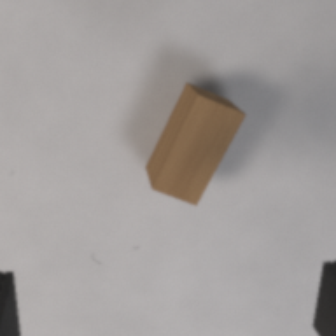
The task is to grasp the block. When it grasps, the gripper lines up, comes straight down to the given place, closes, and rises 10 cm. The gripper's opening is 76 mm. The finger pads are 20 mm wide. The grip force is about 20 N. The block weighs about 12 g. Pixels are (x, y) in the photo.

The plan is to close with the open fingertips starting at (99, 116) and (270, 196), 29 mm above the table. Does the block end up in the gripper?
No.
